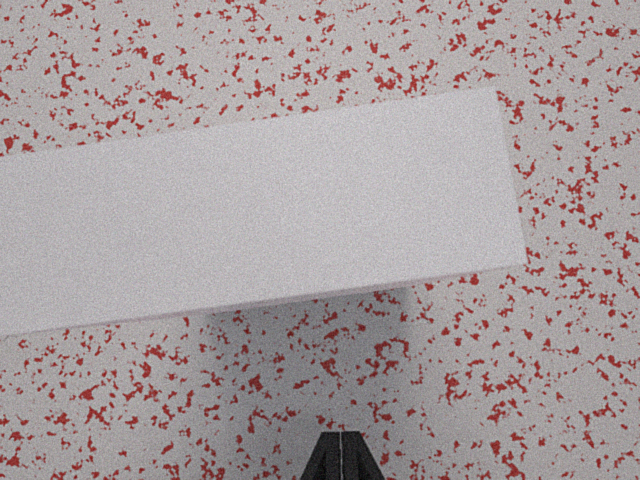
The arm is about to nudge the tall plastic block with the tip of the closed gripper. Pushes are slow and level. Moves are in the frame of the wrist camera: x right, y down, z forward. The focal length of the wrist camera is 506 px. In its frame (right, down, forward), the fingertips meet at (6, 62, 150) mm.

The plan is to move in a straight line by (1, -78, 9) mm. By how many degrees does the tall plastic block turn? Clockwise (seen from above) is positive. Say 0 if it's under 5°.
-47

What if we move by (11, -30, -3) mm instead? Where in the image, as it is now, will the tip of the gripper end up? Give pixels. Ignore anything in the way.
(379, 349)
